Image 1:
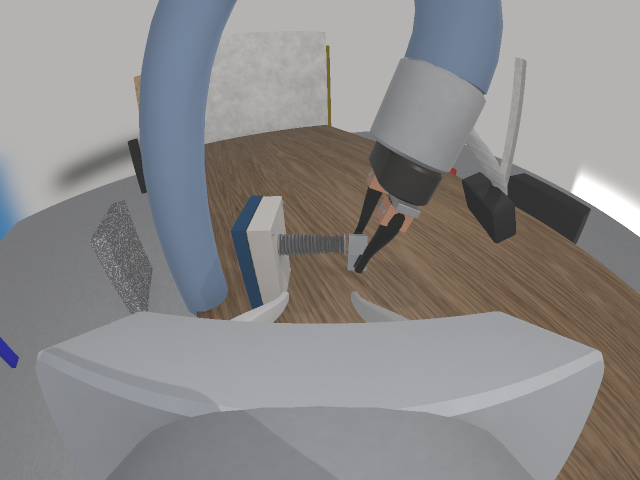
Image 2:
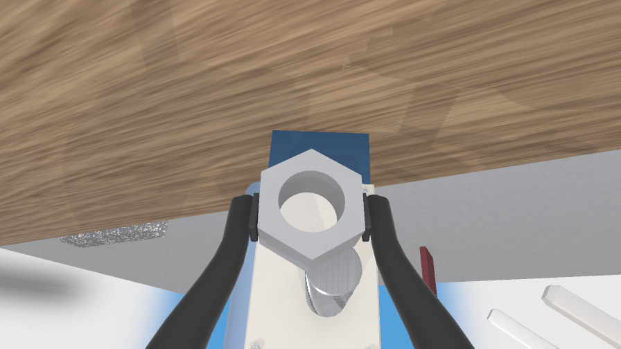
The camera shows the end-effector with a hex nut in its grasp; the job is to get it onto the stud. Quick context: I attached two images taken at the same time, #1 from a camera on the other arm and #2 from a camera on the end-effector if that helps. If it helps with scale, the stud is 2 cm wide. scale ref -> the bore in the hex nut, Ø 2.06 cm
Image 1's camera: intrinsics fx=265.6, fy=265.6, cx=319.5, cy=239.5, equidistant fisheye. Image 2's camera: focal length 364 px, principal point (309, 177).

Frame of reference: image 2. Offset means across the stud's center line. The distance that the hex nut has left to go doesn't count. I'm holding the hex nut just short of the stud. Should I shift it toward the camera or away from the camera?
I should shift it toward the camera.
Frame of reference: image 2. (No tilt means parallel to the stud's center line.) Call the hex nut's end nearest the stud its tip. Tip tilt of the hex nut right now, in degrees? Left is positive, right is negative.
+5°
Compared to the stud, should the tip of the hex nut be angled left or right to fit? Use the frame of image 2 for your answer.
Right.
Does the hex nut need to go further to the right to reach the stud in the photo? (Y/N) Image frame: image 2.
Y
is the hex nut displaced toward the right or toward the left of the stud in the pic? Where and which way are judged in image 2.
toward the left
